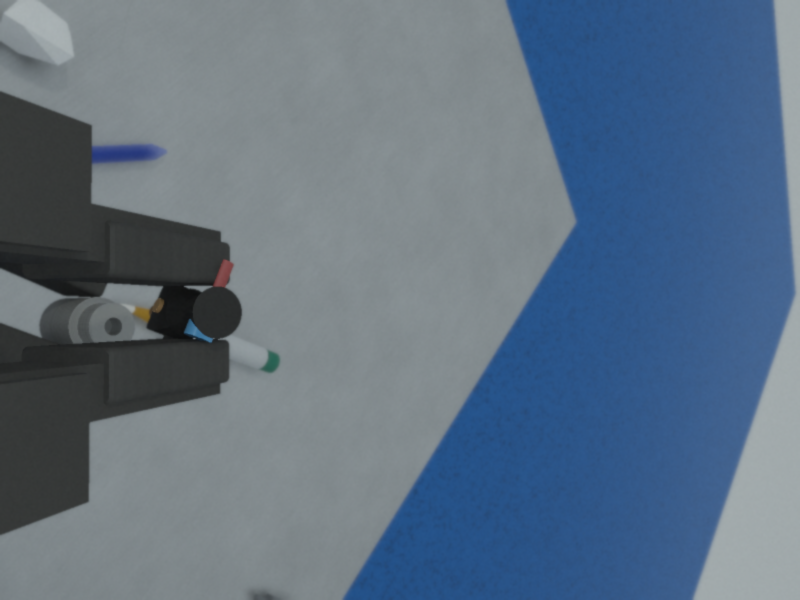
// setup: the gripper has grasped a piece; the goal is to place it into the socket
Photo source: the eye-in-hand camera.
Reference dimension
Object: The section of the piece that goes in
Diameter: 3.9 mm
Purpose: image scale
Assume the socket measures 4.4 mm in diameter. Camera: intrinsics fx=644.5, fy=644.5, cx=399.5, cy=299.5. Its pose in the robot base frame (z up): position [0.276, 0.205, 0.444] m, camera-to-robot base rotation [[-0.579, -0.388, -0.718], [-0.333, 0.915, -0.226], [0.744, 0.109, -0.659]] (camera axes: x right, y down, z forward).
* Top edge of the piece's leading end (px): (157, 304)
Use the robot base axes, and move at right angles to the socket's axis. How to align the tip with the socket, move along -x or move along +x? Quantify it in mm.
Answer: 0 mm
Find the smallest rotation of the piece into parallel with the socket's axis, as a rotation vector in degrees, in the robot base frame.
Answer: [4, -9, -1]
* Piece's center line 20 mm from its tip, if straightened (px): (208, 312)
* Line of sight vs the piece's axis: 20.9°
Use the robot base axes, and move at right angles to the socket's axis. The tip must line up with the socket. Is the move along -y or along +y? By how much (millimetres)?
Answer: +y, 4 mm
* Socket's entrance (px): (113, 326)
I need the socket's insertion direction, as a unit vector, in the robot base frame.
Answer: [0.00, 0.13, -0.99]
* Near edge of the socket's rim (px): (104, 326)
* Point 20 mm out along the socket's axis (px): (157, 327)
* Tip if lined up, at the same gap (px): (150, 327)
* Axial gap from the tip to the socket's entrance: 17 mm
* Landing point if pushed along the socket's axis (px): (119, 312)
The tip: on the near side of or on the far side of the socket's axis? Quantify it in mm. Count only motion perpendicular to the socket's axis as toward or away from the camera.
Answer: Far side, 1 mm
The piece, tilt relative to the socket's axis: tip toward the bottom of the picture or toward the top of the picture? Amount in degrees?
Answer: Up, 0.2°
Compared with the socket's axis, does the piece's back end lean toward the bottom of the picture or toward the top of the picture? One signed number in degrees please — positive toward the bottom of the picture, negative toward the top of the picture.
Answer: 0.2
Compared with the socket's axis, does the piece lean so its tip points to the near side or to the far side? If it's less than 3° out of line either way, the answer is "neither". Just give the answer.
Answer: Far side
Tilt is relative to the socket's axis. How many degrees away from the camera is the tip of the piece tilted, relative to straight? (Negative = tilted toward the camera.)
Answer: 9.6°
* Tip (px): (157, 312)
